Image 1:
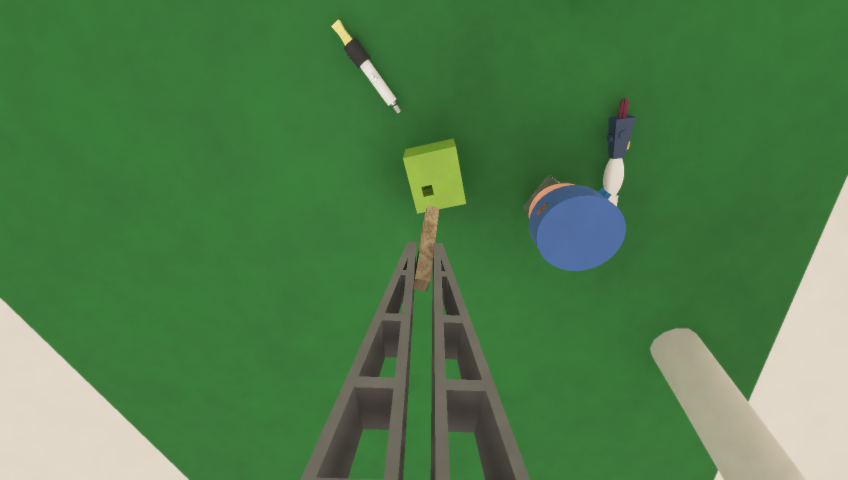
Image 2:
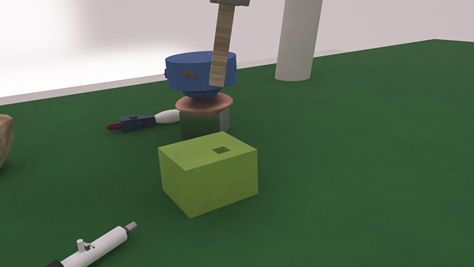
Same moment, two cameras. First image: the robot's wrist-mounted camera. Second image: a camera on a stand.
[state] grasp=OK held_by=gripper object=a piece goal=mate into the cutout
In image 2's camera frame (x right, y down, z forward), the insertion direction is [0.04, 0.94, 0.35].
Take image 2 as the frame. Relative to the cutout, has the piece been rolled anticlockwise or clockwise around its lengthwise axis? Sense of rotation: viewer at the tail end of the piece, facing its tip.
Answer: clockwise

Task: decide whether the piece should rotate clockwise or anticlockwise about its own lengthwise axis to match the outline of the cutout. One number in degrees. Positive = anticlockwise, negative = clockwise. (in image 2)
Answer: 28

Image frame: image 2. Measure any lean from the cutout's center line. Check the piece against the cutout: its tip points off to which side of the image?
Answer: Left

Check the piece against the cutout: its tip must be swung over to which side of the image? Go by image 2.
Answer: Right

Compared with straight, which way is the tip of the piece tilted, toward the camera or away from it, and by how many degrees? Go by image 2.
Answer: Away from the camera, 2°

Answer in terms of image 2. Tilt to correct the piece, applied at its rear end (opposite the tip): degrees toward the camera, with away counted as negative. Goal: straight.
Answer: -2°

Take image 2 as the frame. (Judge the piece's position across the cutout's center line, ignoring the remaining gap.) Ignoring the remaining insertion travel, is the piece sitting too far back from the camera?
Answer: Yes.

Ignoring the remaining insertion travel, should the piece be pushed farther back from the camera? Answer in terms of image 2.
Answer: No.

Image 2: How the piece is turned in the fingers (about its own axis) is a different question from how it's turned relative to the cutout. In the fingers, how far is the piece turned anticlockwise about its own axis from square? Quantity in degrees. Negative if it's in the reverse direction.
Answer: -13
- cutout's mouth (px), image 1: (427, 190)
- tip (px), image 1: (432, 211)
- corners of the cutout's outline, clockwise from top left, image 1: (421, 187), (431, 184), (434, 194), (423, 196)
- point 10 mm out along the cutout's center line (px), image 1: (427, 195)
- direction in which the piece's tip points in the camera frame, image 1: [0.09, -0.63, 0.77]
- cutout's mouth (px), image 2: (221, 150)
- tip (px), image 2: (216, 84)
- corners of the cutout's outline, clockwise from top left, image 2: (211, 149), (223, 146), (230, 150), (218, 154)
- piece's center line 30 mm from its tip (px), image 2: (224, 24)
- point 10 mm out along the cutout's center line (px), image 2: (220, 132)
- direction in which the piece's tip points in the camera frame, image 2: [-0.15, 0.92, 0.36]
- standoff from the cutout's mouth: 35.5 mm
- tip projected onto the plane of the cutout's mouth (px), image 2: (220, 147)
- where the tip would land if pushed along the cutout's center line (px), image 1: (431, 191)
